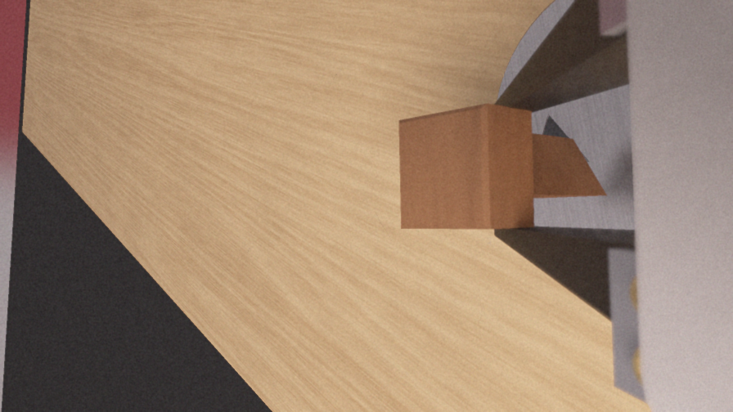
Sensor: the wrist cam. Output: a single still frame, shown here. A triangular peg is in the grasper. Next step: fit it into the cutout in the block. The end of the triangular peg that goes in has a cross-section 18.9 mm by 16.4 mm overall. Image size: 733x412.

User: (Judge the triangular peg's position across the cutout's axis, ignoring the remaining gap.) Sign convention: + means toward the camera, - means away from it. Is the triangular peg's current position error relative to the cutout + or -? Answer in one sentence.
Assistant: The error is +.
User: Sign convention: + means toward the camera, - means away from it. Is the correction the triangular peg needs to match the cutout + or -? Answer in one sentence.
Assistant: The correction is -.
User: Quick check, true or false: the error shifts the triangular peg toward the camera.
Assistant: True
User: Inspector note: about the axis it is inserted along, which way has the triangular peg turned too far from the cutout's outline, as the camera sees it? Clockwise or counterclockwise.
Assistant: clockwise
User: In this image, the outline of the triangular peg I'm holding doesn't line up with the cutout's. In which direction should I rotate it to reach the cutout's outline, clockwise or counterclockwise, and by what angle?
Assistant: Counterclockwise, 10°.
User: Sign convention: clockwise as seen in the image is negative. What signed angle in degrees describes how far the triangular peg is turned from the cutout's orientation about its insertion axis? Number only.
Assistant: -10
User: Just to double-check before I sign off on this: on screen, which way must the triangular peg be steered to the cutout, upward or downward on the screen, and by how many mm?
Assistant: Upward, 7.3 mm
